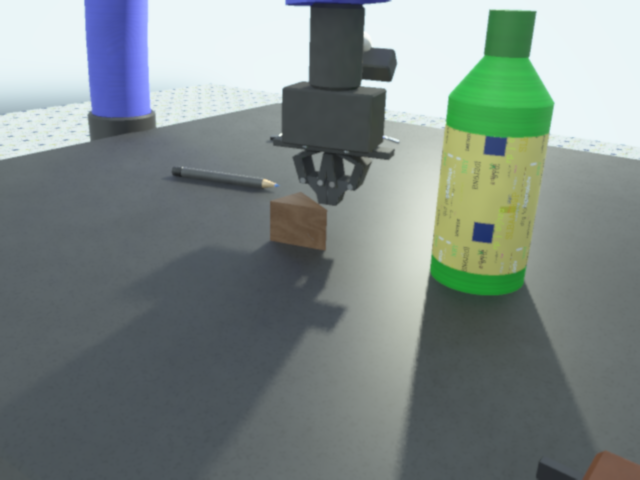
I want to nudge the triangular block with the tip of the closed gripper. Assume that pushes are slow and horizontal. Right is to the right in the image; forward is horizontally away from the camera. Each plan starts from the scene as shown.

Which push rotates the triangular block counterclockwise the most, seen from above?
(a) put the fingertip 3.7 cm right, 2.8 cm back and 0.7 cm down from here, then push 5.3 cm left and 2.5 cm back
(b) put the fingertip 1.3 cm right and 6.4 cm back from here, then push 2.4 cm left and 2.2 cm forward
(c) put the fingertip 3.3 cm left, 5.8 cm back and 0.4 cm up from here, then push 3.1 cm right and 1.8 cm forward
(c)

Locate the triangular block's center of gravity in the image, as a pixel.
(298, 220)

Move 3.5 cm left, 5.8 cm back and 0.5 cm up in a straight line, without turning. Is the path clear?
No.

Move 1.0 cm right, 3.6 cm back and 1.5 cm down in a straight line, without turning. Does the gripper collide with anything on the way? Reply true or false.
true

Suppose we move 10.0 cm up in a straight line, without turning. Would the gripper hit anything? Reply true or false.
false

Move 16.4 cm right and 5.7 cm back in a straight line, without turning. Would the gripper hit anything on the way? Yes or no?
Yes
